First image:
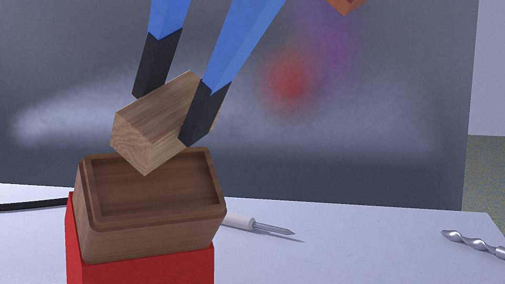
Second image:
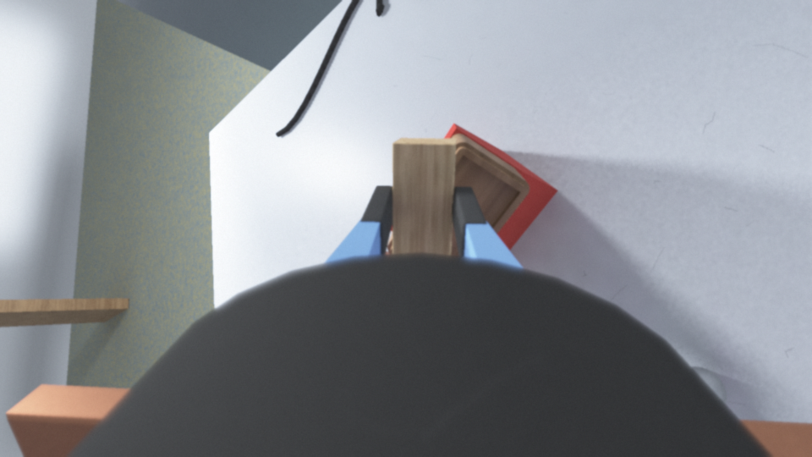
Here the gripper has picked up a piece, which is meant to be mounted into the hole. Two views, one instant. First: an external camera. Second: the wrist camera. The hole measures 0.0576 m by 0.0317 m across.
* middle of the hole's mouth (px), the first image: [156, 181]
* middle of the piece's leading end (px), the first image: [163, 136]
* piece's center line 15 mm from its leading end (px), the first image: [169, 116]
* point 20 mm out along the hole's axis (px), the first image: [164, 158]
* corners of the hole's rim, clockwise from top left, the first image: [90, 159], [204, 151], [220, 203], [101, 216]
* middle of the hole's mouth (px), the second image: [455, 223]
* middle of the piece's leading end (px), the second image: [427, 194]
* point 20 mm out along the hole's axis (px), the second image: [458, 239]
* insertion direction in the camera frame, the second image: [0.10, -0.33, 0.94]
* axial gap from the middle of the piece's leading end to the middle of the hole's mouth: 8.2 mm
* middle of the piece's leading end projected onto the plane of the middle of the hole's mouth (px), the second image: [427, 189]
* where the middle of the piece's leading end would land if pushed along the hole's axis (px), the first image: [160, 146]

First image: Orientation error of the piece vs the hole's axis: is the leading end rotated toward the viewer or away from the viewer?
toward

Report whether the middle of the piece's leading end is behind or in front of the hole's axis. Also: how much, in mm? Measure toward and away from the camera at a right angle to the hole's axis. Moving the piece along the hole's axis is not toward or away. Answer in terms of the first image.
21.1 mm behind

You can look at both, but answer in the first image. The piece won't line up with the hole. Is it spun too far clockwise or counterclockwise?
It's spun 32° too far counterclockwise.

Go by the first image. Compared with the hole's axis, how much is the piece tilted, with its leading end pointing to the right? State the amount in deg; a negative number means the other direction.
2

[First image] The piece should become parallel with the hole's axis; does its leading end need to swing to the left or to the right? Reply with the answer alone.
left
